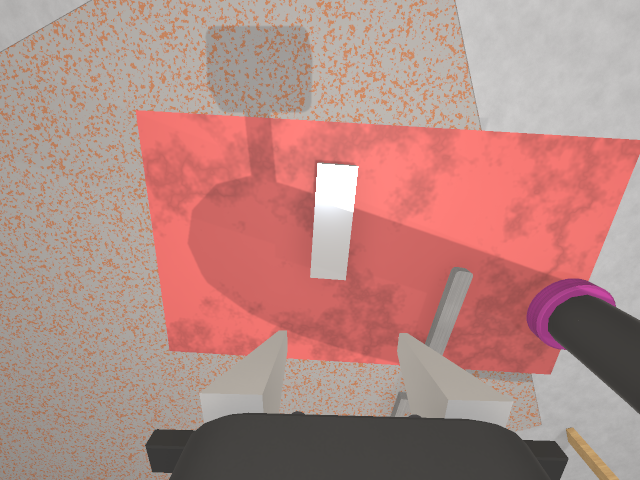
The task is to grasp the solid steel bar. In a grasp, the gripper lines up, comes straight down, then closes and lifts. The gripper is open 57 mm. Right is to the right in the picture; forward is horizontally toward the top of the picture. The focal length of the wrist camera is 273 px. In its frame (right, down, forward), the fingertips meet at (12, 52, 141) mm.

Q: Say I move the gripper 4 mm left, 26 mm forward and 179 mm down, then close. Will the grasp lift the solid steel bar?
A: Yes.

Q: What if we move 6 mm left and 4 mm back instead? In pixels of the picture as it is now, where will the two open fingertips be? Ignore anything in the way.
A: (275, 346) and (385, 349)

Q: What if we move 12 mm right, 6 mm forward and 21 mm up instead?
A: (306, 360) and (438, 363)

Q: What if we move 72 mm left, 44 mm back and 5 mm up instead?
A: (159, 410) and (261, 413)

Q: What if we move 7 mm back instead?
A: (287, 351) and (396, 354)
